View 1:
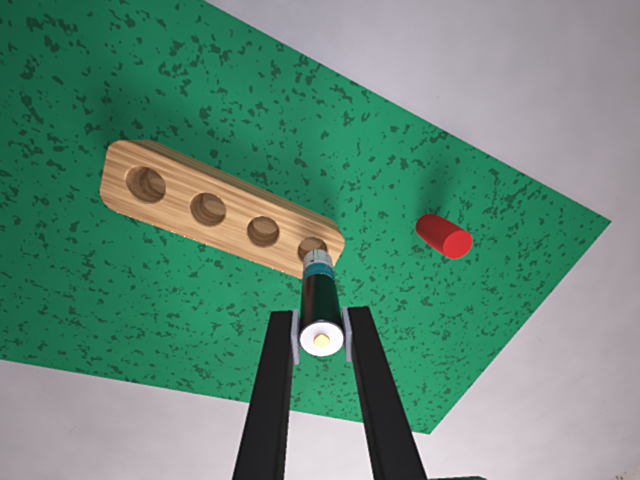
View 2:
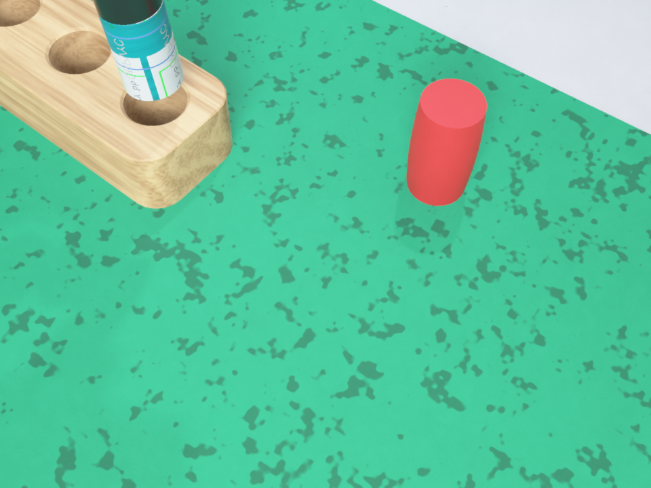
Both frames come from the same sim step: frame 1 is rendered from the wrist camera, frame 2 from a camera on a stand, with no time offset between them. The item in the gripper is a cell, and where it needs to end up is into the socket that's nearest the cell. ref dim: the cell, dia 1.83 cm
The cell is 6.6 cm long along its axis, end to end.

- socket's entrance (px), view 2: (155, 99)
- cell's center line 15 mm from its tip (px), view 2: (142, 42)
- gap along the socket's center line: 0.0115 m
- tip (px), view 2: (154, 79)
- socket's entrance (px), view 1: (312, 251)

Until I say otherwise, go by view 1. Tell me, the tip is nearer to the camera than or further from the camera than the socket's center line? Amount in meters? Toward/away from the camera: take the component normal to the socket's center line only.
0.0025 m further

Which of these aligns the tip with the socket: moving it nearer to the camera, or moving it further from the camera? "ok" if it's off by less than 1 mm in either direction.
nearer
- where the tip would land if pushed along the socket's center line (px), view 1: (316, 254)
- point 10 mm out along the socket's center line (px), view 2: (149, 77)

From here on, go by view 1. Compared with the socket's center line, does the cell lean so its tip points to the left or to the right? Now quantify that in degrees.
4° right

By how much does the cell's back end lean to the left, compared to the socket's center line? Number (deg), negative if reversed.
4
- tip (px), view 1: (317, 262)
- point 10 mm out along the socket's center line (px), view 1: (313, 258)
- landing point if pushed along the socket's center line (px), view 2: (159, 105)
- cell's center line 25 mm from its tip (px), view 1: (318, 283)

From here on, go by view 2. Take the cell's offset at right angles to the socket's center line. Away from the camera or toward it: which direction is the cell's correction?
Away from the camera.

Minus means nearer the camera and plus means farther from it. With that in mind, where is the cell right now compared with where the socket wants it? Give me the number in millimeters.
-3.0 mm
